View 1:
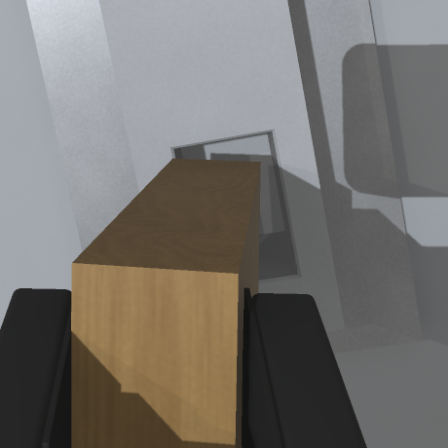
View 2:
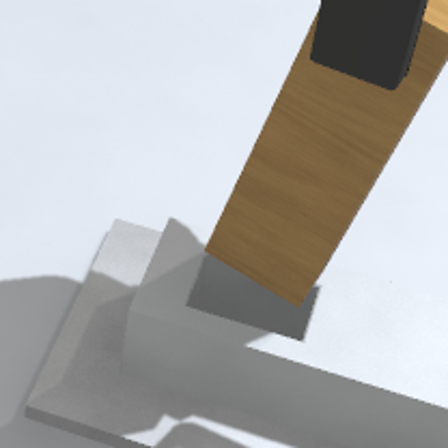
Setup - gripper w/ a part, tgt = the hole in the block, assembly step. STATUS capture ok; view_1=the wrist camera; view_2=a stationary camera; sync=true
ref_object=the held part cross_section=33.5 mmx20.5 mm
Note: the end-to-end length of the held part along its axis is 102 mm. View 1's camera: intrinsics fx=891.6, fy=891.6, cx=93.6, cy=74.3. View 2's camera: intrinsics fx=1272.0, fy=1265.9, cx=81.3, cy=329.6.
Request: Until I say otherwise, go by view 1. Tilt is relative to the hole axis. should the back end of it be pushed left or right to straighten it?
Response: right
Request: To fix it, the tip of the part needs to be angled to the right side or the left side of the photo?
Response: It needs to be angled to the left side.
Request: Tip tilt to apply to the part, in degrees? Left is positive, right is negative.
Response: +5°
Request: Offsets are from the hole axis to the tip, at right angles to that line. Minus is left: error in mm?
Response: -5.6 mm
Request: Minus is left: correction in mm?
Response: 5.6 mm
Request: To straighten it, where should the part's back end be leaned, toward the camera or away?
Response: It should be leaned away from the camera.
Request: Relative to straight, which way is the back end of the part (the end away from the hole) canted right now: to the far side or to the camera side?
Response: Camera side
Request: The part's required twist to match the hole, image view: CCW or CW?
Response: CCW
